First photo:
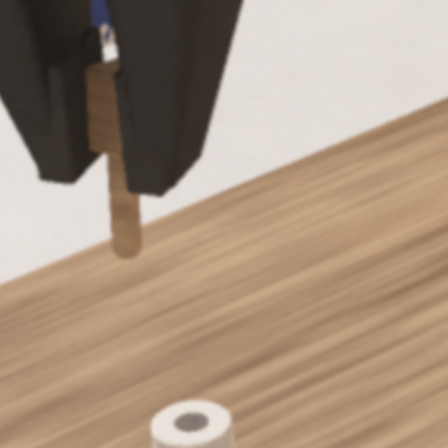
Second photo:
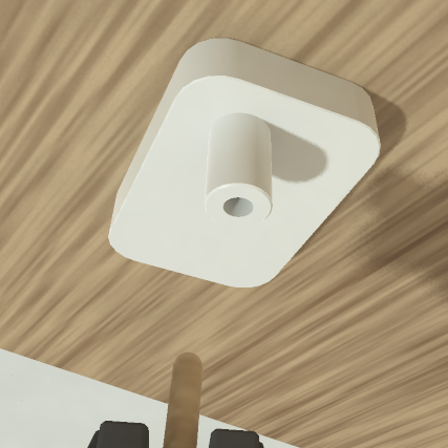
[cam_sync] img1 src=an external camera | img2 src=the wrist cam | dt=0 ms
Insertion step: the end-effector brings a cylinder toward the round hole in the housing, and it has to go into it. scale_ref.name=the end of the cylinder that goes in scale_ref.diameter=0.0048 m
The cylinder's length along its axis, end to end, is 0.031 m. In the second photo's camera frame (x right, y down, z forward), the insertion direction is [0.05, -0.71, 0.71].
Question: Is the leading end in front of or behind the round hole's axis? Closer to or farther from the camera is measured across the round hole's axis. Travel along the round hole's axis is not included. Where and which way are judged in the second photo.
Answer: Behind
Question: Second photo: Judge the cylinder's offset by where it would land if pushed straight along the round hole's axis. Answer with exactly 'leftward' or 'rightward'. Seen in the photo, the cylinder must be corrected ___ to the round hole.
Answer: rightward
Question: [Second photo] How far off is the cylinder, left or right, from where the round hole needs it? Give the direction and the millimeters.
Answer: 7 mm left
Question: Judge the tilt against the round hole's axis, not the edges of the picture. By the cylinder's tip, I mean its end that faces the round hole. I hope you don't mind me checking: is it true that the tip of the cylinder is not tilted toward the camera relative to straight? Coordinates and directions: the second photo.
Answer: Yes
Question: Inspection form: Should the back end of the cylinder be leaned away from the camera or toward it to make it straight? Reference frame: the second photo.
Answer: The back end should be leaned 9° away from the camera.
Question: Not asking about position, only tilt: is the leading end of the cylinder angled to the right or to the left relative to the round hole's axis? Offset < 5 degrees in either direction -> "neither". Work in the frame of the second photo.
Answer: neither
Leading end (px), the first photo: (127, 258)
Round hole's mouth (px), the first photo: (191, 422)
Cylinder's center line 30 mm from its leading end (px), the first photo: (117, 74)
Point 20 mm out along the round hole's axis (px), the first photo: (180, 317)
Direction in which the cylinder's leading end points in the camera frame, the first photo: [0.06, 0.92, 0.38]
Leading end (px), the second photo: (189, 355)
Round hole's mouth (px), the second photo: (238, 207)
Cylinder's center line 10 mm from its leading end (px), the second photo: (183, 411)
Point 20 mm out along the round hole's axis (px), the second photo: (236, 297)
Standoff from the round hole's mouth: 30 mm
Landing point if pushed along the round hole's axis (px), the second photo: (200, 209)
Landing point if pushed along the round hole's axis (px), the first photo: (146, 419)
